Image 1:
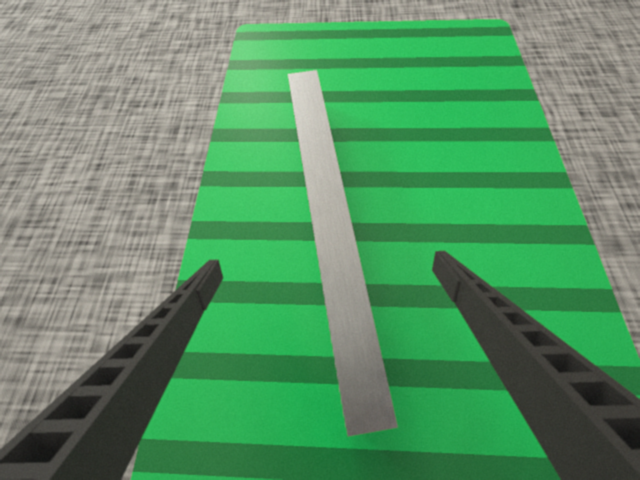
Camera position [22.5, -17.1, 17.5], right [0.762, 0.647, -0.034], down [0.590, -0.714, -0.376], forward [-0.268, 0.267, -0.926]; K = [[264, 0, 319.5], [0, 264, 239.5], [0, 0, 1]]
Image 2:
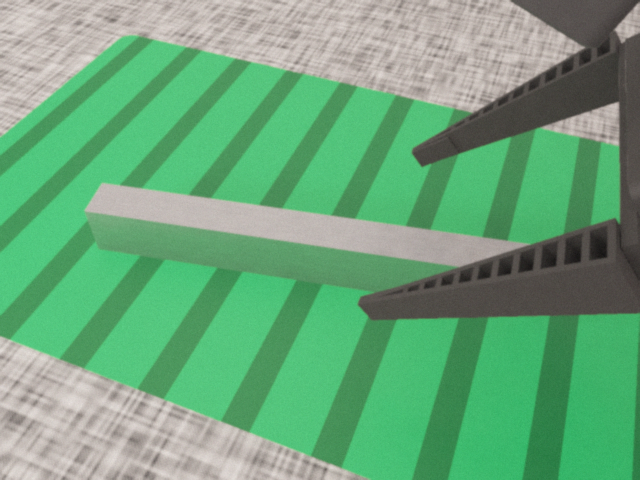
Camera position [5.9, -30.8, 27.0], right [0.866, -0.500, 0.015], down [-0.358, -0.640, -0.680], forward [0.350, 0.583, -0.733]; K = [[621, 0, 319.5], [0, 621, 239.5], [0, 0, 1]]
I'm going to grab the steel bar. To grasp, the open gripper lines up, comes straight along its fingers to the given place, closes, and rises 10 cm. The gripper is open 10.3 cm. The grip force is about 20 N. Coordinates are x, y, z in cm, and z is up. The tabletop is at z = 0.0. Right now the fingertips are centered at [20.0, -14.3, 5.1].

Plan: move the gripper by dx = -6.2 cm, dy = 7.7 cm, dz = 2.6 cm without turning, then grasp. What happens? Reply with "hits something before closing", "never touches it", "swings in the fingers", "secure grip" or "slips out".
never touches it

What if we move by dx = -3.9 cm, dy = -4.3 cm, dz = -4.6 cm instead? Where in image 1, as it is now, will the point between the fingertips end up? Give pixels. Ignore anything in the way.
[239, 297]

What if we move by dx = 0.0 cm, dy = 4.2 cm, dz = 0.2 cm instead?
[377, 204]
